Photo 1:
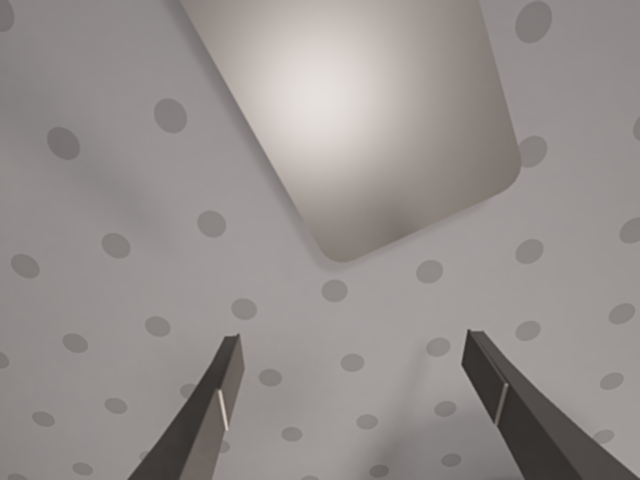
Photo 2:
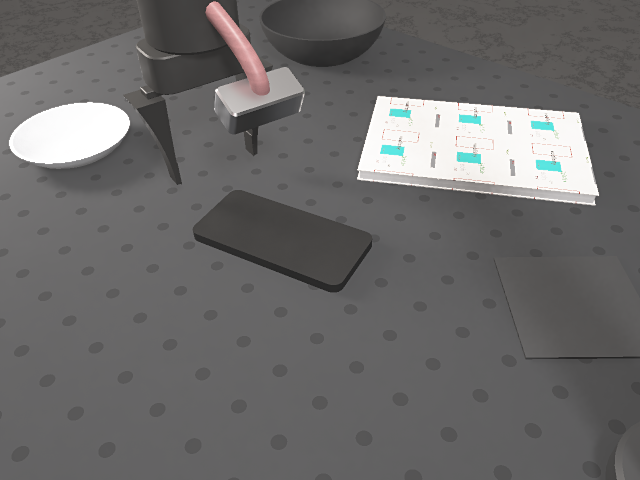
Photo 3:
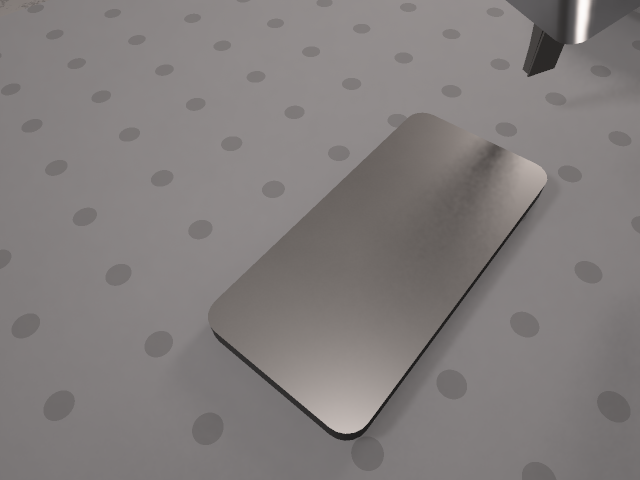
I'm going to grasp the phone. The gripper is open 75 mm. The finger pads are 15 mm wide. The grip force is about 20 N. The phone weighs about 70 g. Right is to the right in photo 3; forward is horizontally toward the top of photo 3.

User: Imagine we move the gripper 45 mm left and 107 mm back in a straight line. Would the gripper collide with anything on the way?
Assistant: No.
